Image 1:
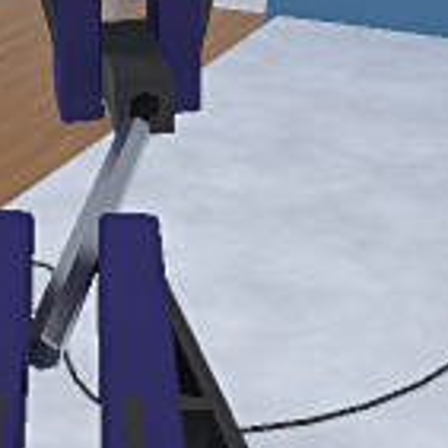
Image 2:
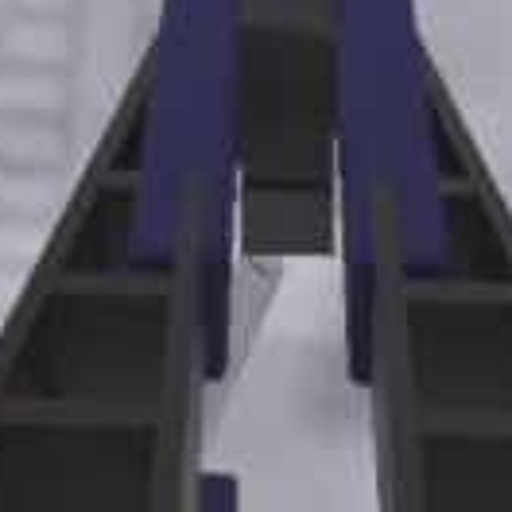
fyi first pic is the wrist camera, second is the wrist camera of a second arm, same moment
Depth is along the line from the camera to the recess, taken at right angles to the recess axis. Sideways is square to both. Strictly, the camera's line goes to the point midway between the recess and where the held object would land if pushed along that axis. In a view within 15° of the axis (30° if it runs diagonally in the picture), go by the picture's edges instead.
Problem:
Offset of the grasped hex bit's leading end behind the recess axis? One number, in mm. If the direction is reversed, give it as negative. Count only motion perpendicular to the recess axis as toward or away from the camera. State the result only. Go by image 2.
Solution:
+1.3

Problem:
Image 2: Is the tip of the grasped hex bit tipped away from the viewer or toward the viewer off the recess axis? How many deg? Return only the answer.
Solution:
0°

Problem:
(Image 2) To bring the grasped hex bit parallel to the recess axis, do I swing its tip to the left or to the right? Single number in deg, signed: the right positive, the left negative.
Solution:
-21

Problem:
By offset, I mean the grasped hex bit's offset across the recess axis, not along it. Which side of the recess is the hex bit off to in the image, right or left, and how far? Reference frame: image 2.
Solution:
Left, 2.0 mm

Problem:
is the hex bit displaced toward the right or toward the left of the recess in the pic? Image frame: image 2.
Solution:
toward the left
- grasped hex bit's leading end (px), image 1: (135, 130)
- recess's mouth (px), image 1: (144, 106)
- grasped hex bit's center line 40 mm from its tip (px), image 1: (62, 301)
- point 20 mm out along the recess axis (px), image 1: (172, 176)
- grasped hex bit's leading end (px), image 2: (265, 255)
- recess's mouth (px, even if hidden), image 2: (287, 222)
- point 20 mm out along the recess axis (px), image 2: (287, 409)
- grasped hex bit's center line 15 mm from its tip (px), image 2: (209, 383)
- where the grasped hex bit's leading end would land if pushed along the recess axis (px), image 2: (265, 213)
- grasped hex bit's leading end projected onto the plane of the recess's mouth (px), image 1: (130, 116)
